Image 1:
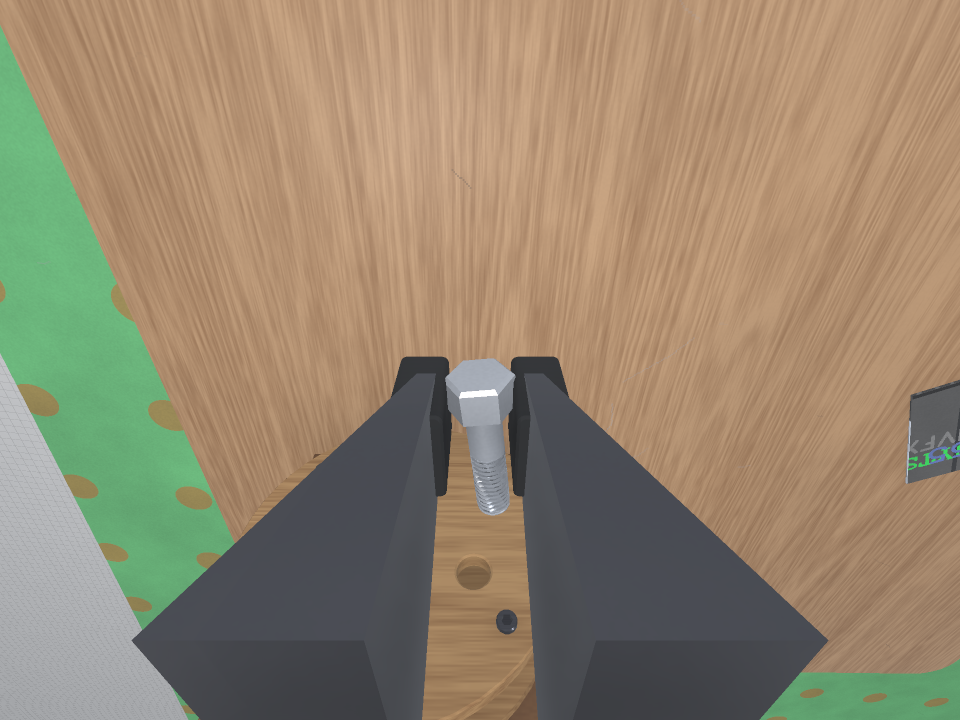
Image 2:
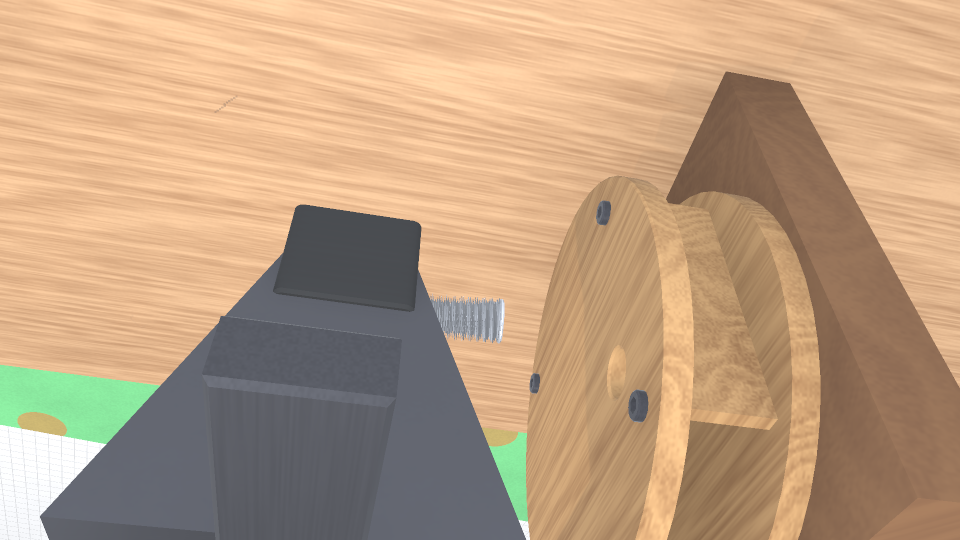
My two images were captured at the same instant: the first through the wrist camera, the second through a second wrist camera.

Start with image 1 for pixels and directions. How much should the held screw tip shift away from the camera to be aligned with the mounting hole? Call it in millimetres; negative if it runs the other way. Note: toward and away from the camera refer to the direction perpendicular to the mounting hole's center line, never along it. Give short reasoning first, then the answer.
Image 1: leading end at (493, 502), mounting hole at (473, 571)
Image 2: leading end at (501, 321), mounting hole at (616, 372)
Let g be the gap along the axis, d the offset away from image 1's camera, and s the offset to the right in image 1
s ≈ 4.9 mm
In image 1 it looks 14.7 mm out along the axis: 0.52 g + 0.85 d - 0.03 s = 14.7
In image 2 it looks 20.2 mm out along the axis: 0.95 g + 0.2 d - 0.25 s = 20.2
Solving: g = 21.7 mm, d = 4.2 mm
Answer: -4.2
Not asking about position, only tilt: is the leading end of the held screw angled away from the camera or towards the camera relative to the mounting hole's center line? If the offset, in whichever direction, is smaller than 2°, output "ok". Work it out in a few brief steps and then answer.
If it were straight, the held screw would be seen about 39° from end-on
It's seen about 40° from end-on
Its back end leans 40 - 39 = 1° away from the camera, so its leading end points towards the camera
Answer: ok
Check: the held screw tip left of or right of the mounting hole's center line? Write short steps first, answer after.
Leading end at (493, 502), mounting hole at (473, 571)
Gap along the axis ≈ 21.7 mm
Pushed straight in, it lands at (492, 556)
Its miss has a component of 18.6 px right
Scale that way ≈ 3.8 px/mm
Offset = 18.6 / 3.8 = 4.9 mm
Answer: Right
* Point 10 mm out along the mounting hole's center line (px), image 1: (473, 547)
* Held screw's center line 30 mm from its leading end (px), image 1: (481, 404)
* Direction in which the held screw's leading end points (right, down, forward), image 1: [0.10, 0.84, 0.53]
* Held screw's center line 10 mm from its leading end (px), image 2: (444, 316)
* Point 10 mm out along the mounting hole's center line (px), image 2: (561, 365)
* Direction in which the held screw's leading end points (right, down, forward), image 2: [1.00, 0.08, 0.06]
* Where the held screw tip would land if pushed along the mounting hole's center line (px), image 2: (622, 337)
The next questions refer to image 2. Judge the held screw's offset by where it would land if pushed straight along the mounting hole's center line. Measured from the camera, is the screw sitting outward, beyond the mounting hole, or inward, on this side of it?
Inward
